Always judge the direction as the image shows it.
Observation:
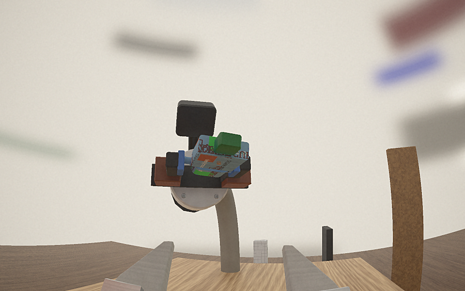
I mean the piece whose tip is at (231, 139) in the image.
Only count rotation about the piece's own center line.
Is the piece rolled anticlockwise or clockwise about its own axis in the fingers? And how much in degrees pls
Clockwise, 5 deg
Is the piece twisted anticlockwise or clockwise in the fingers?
Clockwise
